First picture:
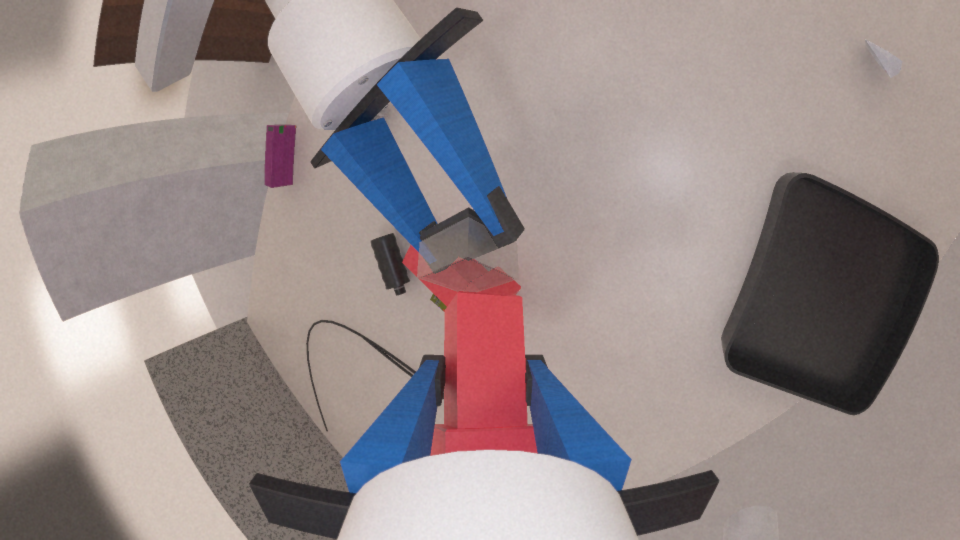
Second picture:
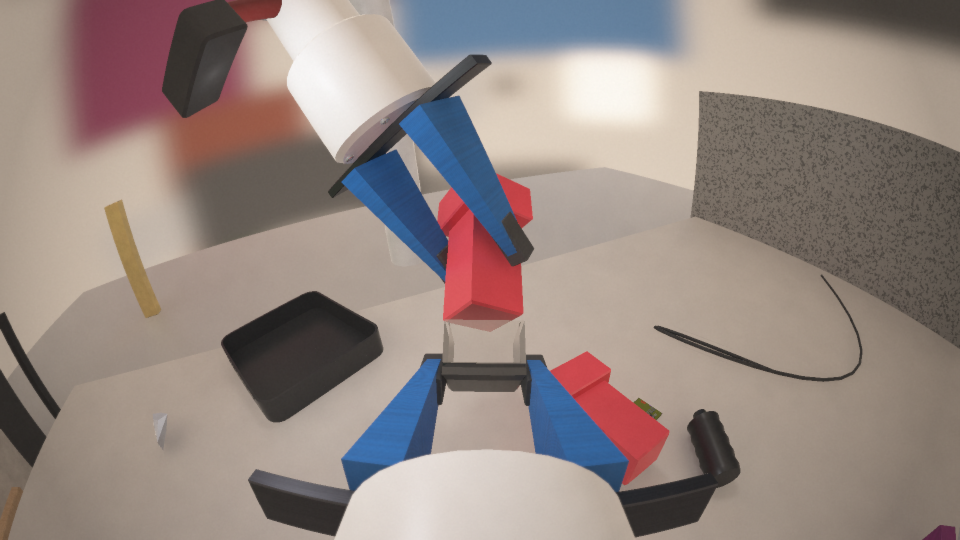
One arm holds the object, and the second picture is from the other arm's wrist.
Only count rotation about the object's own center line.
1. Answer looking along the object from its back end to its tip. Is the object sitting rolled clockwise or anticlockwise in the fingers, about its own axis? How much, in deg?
16 deg clockwise
